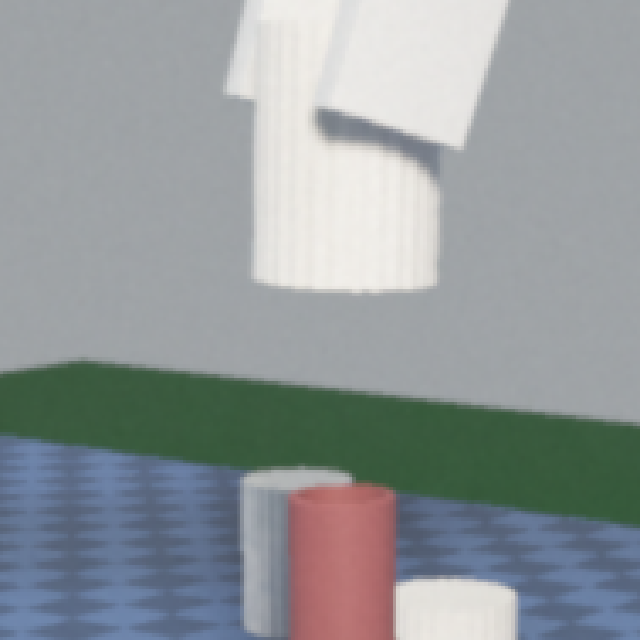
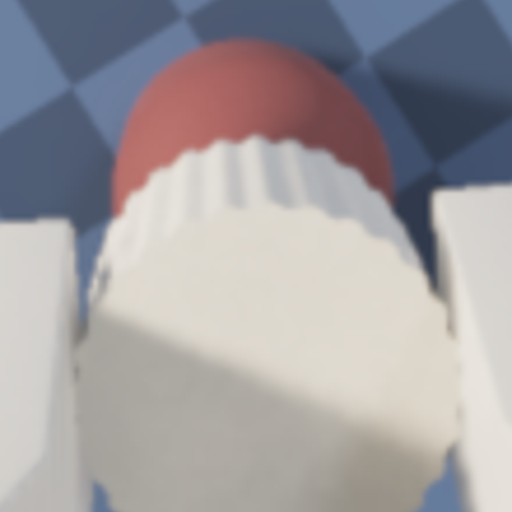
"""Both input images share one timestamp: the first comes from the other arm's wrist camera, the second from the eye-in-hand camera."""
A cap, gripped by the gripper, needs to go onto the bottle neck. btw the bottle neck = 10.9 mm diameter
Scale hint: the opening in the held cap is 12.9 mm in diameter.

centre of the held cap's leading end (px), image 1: (345, 279)
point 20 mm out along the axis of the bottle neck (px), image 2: (281, 289)
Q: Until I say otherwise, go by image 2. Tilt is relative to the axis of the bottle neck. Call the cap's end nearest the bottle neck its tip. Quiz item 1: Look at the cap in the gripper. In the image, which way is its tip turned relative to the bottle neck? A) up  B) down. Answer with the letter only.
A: A
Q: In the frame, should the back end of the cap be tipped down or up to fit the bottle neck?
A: up
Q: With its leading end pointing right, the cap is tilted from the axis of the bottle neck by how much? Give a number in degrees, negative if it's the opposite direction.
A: 1
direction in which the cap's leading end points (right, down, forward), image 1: [-0.04, 0.98, 0.22]
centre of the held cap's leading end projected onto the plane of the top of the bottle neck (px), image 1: (347, 496)
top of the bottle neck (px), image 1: (341, 494)
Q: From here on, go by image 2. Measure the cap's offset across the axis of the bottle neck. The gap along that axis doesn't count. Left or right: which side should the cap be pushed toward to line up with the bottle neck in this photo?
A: right
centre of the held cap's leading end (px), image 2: (256, 295)
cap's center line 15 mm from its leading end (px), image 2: (262, 351)
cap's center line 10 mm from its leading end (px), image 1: (347, 176)
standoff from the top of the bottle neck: 0.0217 m
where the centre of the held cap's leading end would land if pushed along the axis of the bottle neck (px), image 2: (244, 242)
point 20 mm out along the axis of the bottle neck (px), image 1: (339, 295)
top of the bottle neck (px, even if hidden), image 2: (267, 242)
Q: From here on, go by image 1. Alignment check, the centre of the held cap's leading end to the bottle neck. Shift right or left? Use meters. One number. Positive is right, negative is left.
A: -0.0005
